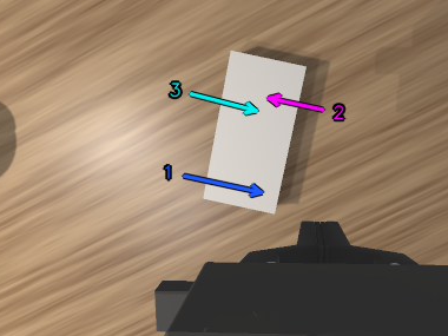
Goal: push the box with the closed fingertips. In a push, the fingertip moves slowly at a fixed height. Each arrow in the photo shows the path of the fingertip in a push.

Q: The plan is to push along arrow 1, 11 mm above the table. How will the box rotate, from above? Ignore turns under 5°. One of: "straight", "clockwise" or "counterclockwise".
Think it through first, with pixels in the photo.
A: The push goes from (184, 175) to (261, 192).
In the photo, it goes mostly right.
The center of mass is at (255, 132).
The push's line passes below the center of mass.
Pushing right, below the center of mass, turns it counterclockwise.
Answer: counterclockwise
